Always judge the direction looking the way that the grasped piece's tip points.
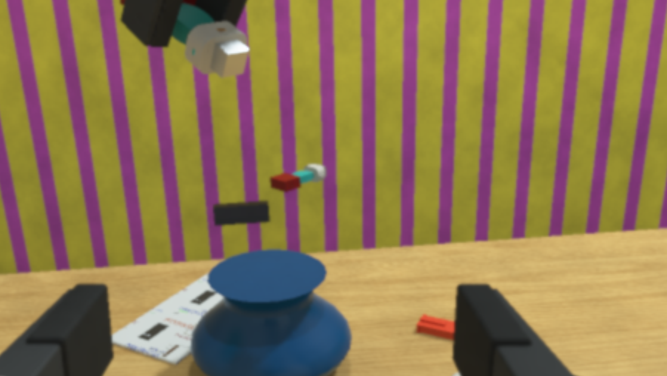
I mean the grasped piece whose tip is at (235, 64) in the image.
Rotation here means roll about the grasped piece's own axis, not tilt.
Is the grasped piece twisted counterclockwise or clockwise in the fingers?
clockwise
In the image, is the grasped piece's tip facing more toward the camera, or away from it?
toward
